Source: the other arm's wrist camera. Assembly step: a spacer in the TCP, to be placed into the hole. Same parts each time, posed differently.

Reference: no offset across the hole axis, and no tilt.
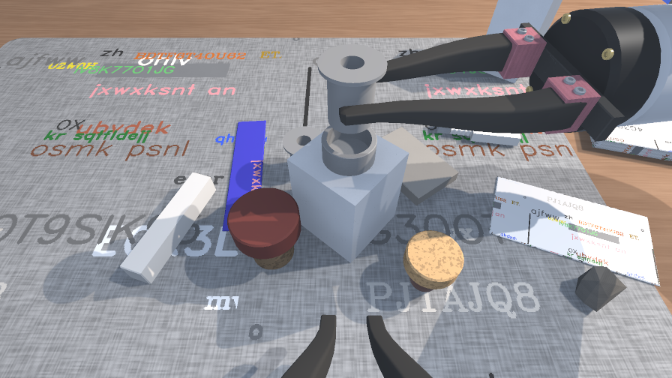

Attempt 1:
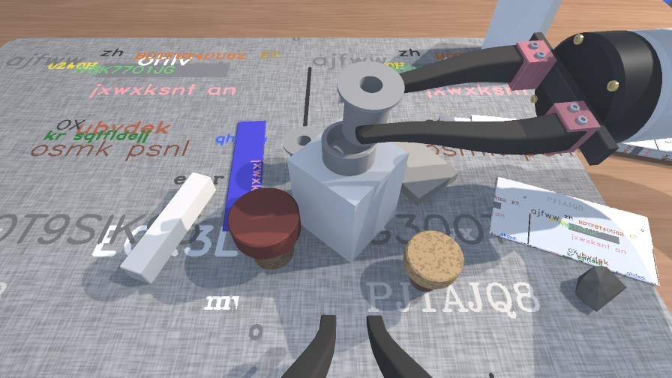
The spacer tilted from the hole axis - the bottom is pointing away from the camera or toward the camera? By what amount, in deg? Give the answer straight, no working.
Away, 9°

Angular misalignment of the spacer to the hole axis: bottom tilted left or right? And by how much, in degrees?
Left, 3°
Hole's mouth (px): (349, 138)
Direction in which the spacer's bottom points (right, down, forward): [-0.04, 0.50, 0.87]

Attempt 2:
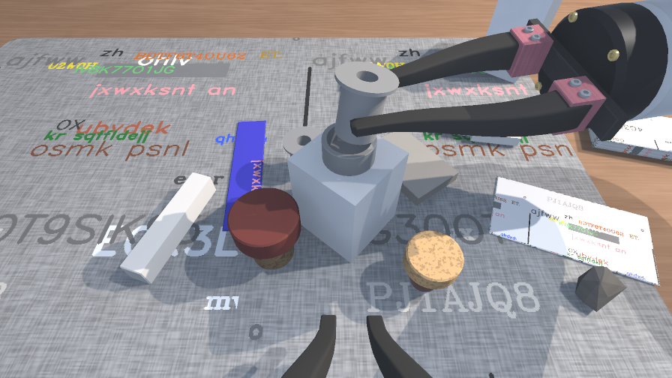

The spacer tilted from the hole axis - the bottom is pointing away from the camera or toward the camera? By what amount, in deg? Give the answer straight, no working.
Toward, 8°

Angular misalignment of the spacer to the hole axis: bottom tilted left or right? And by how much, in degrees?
Left, 7°
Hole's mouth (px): (349, 138)
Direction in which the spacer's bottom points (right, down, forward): [-0.13, 0.71, 0.69]

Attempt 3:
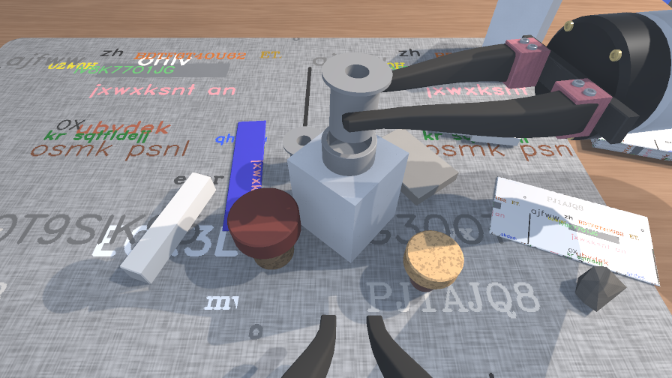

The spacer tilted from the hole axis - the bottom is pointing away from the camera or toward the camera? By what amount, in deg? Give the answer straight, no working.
Toward, 1°

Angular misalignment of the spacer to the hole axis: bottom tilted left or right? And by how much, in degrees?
Left, 2°
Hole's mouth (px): (349, 138)
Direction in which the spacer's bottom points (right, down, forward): [-0.04, 0.63, 0.78]

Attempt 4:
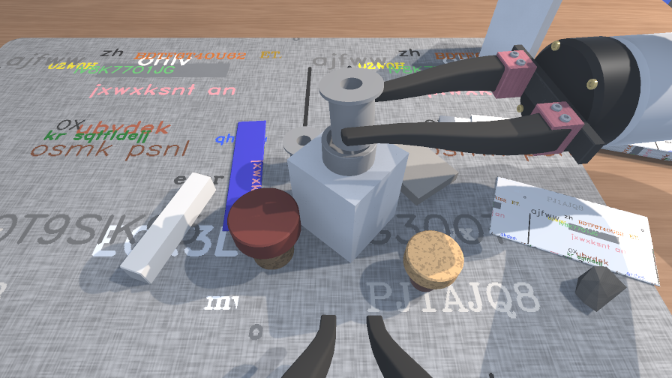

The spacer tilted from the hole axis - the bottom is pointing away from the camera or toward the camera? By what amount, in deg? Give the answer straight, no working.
Toward, 4°

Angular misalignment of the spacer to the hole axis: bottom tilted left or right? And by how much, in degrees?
Right, 4°
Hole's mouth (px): (349, 138)
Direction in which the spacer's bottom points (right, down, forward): [0.06, 0.68, 0.73]

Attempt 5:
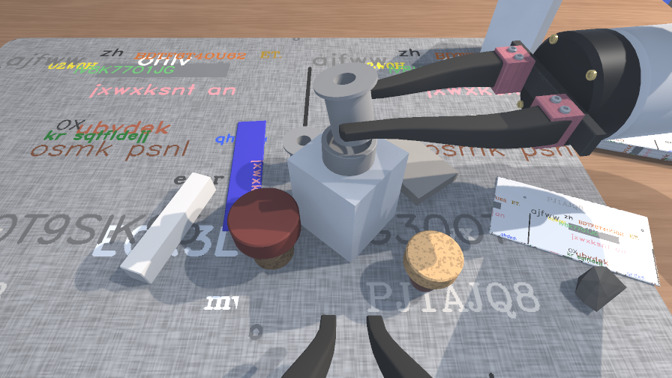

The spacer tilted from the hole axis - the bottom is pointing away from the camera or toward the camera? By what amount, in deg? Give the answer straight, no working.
Toward, 5°

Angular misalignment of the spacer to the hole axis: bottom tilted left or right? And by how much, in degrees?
Right, 10°
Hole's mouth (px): (349, 138)
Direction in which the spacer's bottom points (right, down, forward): [0.17, 0.68, 0.71]

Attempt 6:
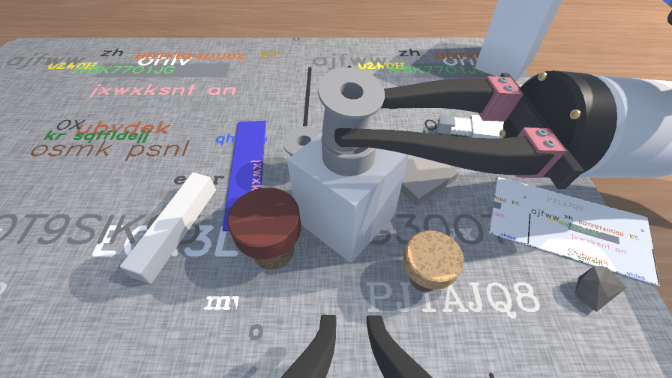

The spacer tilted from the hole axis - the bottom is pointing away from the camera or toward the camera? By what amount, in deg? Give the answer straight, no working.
Away, 8°

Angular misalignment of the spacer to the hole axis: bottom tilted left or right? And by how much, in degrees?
Left, 7°
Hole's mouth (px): (349, 138)
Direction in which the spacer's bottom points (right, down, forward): [-0.11, 0.50, 0.86]

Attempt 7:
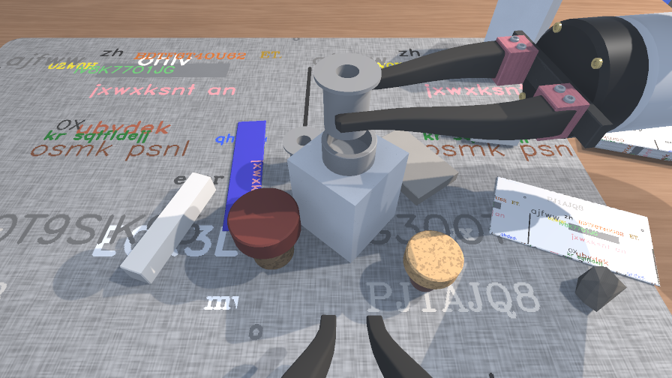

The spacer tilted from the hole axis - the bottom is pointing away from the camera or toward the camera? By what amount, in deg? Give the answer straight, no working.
0°

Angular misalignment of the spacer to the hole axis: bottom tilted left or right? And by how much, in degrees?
0°
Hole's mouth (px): (349, 138)
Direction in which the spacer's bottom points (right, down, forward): [0.00, 0.62, 0.78]
